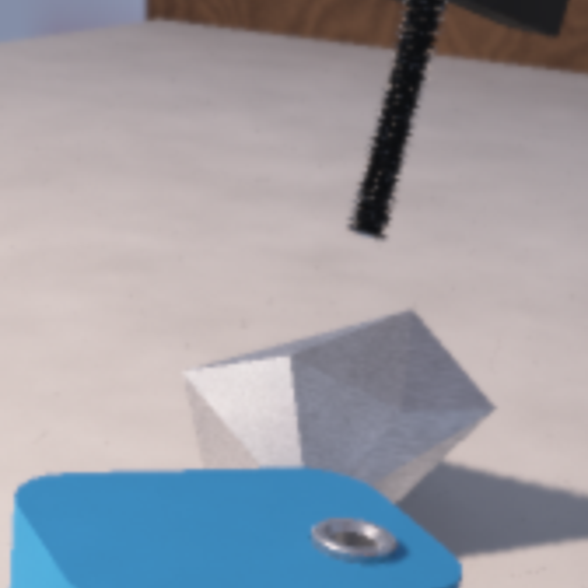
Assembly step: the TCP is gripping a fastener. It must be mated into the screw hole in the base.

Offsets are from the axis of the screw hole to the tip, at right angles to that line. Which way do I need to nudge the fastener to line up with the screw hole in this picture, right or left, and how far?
Right, 5.7 mm
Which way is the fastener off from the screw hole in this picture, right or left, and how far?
Left, 5.7 mm
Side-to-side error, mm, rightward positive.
-5.7 mm
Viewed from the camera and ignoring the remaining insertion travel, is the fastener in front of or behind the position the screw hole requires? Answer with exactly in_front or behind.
behind
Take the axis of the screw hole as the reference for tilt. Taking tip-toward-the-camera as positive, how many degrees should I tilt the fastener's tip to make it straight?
-6 degrees
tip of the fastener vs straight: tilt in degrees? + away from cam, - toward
-6°
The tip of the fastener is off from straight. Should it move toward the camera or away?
away
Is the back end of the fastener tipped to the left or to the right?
right
